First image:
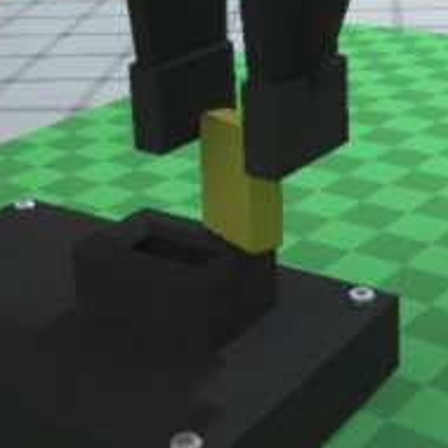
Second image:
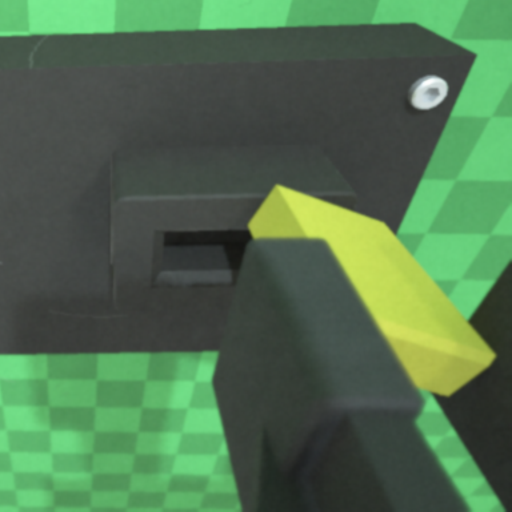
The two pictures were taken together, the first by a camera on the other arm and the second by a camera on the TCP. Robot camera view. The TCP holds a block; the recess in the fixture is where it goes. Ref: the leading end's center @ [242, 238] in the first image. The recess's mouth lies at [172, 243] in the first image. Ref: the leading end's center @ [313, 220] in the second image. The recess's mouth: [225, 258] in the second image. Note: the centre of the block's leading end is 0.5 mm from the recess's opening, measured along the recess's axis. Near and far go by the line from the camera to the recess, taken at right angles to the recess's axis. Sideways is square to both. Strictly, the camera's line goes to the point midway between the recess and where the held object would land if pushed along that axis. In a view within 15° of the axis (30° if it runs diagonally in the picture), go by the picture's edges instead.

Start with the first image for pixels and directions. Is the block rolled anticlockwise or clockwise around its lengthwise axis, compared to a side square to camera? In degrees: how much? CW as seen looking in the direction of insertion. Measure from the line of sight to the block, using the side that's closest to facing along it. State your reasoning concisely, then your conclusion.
Across its leading end, its midline runs from [230, 241] to [253, 235]
Square to the camera, that would run from [228, 239] to [256, 238]
So it's rolled about 32° anticlockwise
Answer: anticlockwise, 32 degrees
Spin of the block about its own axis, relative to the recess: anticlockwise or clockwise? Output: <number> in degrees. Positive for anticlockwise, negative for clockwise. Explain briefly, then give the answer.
Across its leading end, its midline runs from [230, 241] to [253, 235]
Matched to the recess, that would run from [234, 243] to [250, 234]
So it's rolled about 23° clockwise
Answer: -23
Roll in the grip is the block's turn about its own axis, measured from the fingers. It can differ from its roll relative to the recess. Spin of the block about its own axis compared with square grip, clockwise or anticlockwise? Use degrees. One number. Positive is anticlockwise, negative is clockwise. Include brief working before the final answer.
Across its leading end, its midline runs from [230, 241] to [253, 235]
Square in the fingers, that would run from [233, 243] to [250, 234]
So it's rolled about 21° clockwise
Answer: -21
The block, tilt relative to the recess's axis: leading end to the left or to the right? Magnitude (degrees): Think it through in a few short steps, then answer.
Leading end at [242, 238]
20 mm back along its center line: [239, 141]
If it were straight, that would be at [237, 142]
The difference has a component of 1.9 px to the right
At about 5.24 px/mm, that's 1.9 / 5.24 = 0.4 mm
Its tail end leans asin(0.4 / 20) = 1° that way, so its leading end points to the left
Answer: left, 1 degree
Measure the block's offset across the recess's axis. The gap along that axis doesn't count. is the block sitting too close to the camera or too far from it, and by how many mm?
too close to the camera, 0.9 mm
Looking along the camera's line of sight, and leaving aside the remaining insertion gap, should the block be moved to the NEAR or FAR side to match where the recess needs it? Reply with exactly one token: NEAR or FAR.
FAR
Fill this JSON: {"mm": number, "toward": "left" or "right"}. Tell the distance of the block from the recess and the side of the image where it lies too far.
{"mm": 13.7, "toward": "right"}
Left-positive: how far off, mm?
-13.7 mm
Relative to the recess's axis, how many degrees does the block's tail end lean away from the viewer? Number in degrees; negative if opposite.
2
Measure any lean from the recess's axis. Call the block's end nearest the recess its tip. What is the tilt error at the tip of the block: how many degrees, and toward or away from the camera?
2° toward the camera
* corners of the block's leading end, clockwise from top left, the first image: [209, 229], [232, 223], [276, 248], [252, 255]
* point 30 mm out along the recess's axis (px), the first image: [162, 97]
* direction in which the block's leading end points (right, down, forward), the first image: [0.04, 0.96, 0.27]
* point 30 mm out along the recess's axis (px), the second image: [293, 458]
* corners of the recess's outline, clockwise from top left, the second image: [166, 239], [293, 236], [281, 277], [162, 279]
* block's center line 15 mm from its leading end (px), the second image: [361, 295]
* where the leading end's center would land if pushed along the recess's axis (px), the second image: [311, 218]
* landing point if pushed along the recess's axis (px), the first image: [242, 240]
